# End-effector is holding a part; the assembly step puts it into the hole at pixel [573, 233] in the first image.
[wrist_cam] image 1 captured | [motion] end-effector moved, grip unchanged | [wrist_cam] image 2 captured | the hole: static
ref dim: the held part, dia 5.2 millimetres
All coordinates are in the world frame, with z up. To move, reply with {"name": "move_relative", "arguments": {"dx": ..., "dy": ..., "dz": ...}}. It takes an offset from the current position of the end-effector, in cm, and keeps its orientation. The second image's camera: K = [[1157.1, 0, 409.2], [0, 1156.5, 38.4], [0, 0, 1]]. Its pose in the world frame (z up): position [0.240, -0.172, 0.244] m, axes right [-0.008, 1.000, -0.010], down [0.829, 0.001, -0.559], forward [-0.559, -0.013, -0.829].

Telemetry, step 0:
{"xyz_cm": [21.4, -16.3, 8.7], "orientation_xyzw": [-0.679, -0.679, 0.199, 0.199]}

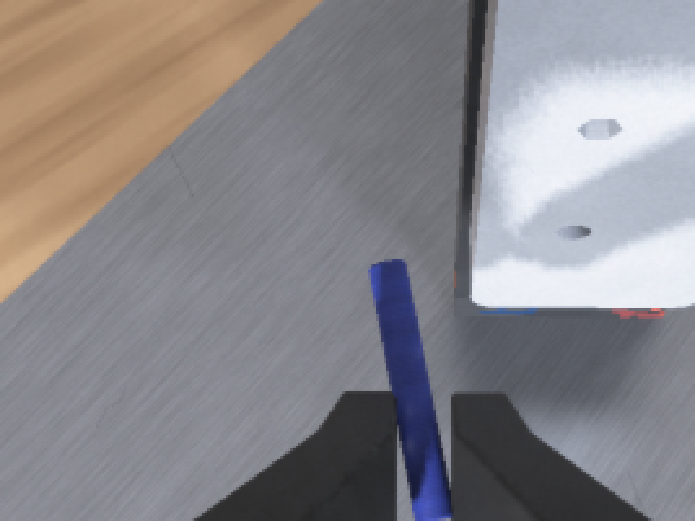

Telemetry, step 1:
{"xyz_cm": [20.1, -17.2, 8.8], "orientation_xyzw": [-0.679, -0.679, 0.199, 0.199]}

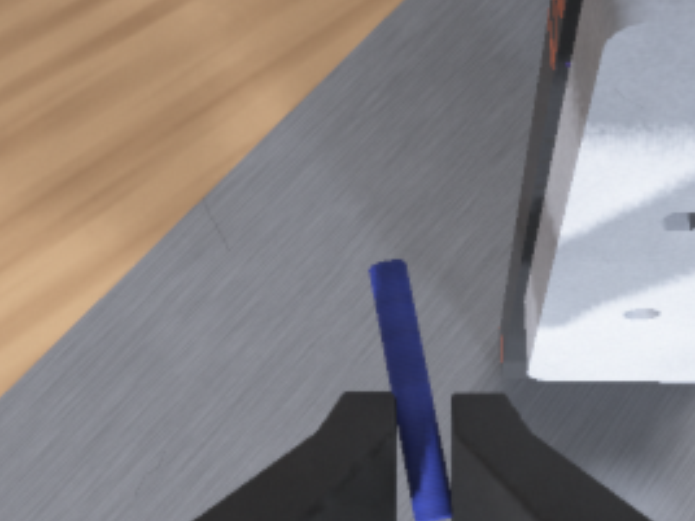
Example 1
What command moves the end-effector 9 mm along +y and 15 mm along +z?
{"name": "move_relative", "arguments": {"dx": 0.0, "dy": 0.9, "dz": 1.5}}
